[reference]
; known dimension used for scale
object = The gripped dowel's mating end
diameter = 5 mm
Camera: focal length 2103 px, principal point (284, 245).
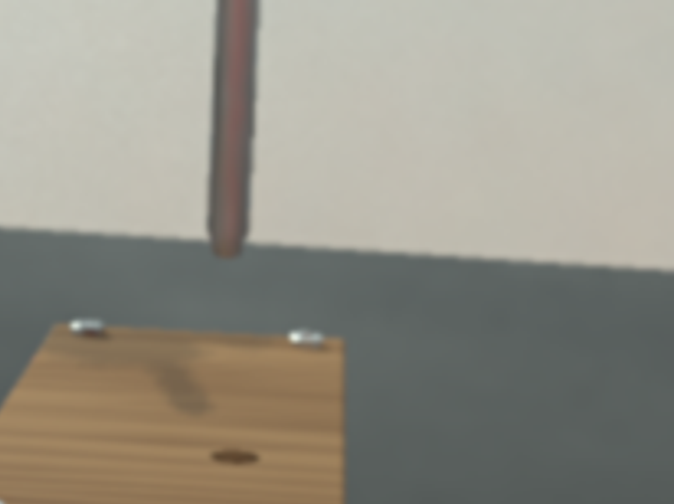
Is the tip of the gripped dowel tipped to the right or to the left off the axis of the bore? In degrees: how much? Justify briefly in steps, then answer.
Tip at (227, 255)
20 mm back along its center line: (234, 79)
If it were straight, that would be at (234, 78)
The difference has a component of 0.2 px to the left
At about 8.99 px/mm, that's 0.2 / 8.99 = 0.0 mm
Its upper end leans asin(0.0 / 20) = 0° that way
=> 0°
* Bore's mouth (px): (234, 457)
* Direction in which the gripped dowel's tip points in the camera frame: [-0.05, 0.98, 0.21]
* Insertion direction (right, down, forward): [-0.05, 0.98, 0.17]
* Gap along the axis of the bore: 23.1 mm
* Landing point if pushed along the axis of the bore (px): (218, 453)
